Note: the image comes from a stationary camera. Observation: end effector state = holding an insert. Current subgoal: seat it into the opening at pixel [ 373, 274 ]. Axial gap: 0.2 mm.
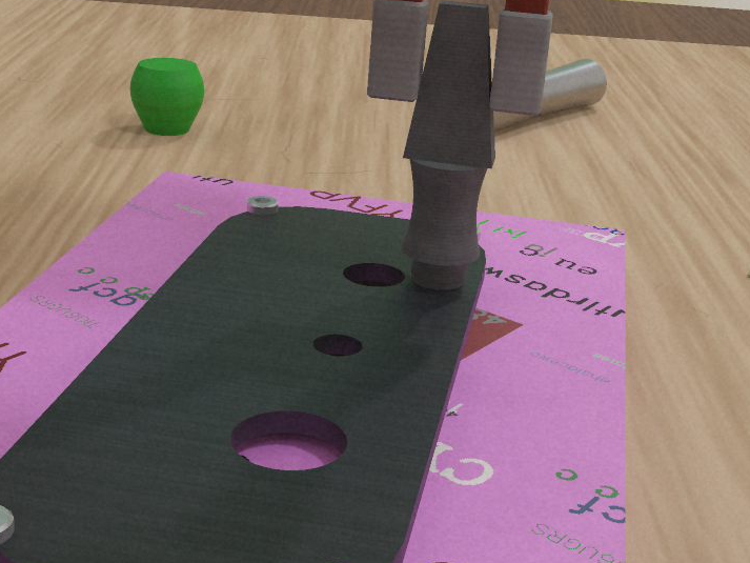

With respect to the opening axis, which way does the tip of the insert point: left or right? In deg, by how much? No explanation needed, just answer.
0°

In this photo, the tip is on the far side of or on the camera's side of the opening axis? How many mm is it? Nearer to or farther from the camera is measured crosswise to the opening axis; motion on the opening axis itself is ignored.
0 mm

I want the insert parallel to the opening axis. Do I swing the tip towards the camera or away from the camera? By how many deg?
0°

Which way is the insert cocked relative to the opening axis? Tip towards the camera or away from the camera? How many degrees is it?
0°

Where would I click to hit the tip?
[437, 279]

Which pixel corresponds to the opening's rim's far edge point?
[375, 263]

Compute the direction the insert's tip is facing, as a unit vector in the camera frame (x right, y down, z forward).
[-0.07, 0.93, 0.37]

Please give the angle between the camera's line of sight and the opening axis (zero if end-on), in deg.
68°

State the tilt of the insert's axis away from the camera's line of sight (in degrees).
68°

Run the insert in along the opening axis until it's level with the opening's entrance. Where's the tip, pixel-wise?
[437, 280]

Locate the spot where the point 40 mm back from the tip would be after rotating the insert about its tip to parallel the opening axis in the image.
[459, 55]
